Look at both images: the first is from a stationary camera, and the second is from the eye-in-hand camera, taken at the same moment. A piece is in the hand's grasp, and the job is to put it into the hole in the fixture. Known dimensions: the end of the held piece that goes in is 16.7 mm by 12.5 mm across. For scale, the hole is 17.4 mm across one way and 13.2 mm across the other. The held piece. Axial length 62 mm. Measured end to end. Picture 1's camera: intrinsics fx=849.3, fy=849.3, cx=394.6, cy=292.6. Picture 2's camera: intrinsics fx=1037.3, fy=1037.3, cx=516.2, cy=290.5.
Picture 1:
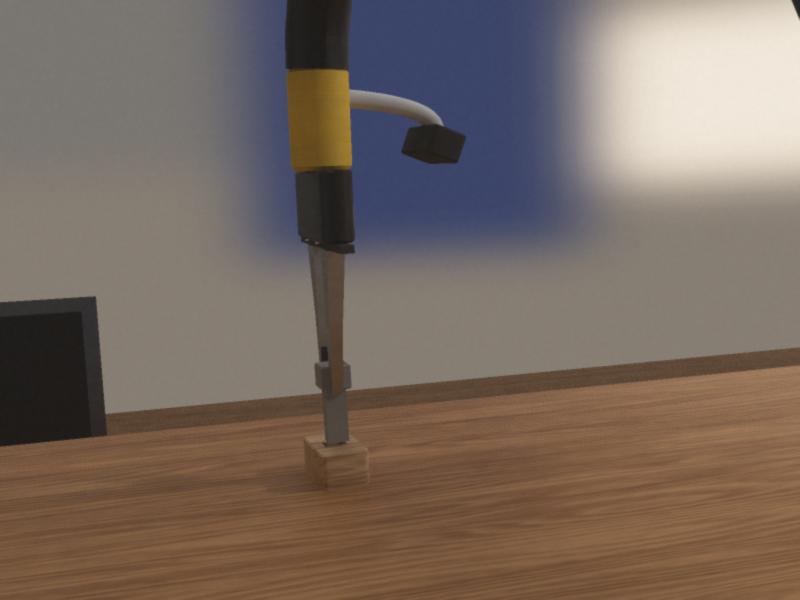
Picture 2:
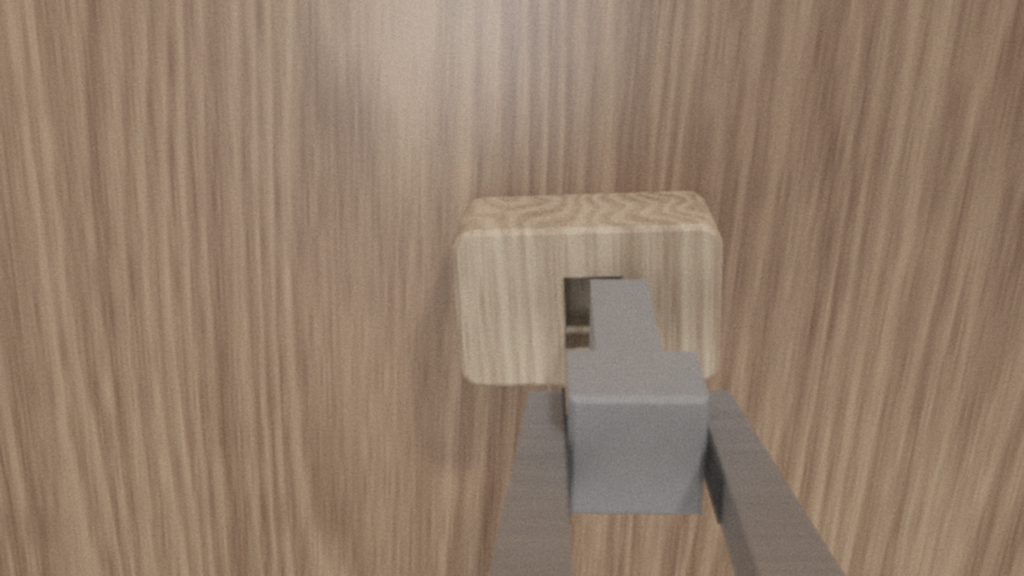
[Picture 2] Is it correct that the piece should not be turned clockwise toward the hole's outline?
Yes

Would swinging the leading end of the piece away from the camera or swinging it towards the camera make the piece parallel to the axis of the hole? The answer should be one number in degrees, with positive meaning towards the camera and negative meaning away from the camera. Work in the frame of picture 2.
-1

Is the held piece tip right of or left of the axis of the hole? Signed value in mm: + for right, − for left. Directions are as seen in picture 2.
5

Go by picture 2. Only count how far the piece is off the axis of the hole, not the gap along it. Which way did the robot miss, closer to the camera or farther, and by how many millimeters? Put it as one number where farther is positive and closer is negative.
-1 mm

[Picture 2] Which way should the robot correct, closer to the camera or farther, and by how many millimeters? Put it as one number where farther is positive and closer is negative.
+1 mm

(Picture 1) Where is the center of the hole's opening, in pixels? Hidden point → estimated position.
[334, 443]

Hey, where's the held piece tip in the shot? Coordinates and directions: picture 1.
[337, 440]

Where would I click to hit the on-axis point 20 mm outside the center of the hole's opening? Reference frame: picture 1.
[332, 418]

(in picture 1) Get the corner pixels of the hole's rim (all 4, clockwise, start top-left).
[321, 442], [342, 439], [346, 443], [325, 446]

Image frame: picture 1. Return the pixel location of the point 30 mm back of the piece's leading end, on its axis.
[334, 403]

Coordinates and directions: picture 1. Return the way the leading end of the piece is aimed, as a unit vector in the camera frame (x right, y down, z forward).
[0.06, 0.99, 0.12]

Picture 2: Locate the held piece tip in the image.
[617, 314]

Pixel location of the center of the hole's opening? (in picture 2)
[593, 313]

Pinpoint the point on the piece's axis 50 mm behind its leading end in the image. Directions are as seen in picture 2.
[632, 423]

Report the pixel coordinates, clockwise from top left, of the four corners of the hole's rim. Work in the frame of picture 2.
[563, 278], [621, 277], [622, 347], [565, 348]

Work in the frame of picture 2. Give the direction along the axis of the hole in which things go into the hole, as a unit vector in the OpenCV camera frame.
[0.05, -0.36, 0.93]

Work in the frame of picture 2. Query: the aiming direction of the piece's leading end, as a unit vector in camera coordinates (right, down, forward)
[0.04, -0.38, 0.93]

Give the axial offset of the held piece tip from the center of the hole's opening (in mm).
4 mm

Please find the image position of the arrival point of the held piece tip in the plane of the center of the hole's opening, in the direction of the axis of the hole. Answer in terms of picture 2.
[617, 308]

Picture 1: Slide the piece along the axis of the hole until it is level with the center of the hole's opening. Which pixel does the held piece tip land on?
[337, 444]

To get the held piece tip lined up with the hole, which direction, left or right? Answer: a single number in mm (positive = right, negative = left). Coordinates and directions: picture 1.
-3

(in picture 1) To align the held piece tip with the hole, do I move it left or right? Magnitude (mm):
Left, 3 mm
